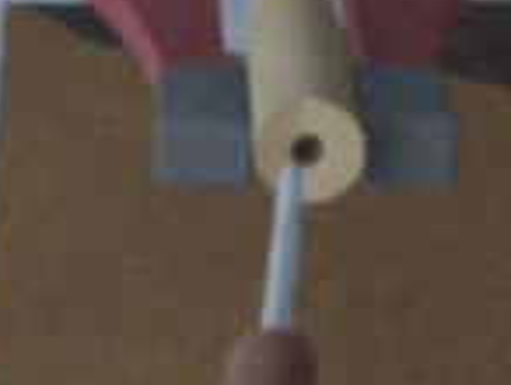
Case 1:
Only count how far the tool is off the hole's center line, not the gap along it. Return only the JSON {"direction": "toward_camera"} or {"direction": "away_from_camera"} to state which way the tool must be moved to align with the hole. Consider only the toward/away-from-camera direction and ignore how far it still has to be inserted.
{"direction": "away_from_camera"}
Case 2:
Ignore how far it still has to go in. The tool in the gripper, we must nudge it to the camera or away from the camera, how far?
Away from the camera, 4.4 mm.
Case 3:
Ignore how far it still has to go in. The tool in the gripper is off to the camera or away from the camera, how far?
To the camera, 4.4 mm.
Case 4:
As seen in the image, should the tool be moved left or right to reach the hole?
Right
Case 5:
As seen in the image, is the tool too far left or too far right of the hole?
Too far left
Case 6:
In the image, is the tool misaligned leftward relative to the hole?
Yes
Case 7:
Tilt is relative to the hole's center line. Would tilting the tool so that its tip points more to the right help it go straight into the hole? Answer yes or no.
no
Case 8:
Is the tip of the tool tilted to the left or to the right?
The tip is tilted to the right.
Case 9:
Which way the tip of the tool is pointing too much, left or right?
It points too much to the right.
